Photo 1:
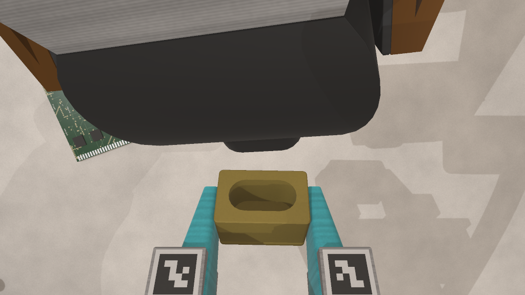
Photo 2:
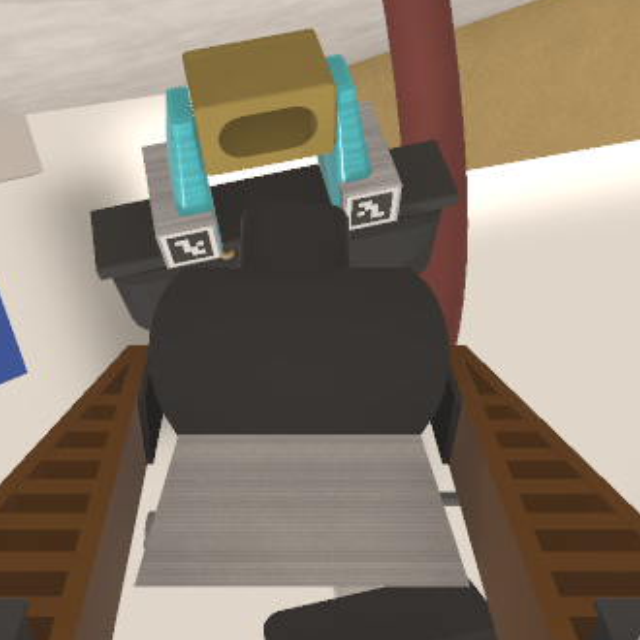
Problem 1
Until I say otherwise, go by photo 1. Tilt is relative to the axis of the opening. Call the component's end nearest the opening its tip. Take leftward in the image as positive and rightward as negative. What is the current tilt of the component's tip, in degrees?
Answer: -12°
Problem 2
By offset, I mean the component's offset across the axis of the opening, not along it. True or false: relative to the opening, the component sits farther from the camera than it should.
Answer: True
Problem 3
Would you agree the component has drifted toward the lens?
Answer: No
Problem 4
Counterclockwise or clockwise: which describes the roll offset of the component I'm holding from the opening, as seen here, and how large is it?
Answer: Clockwise, 2°.
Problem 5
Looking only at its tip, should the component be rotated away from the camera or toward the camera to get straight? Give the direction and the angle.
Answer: Toward the camera, 12°
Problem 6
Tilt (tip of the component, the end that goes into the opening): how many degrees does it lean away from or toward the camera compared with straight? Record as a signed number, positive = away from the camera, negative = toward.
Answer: 12°
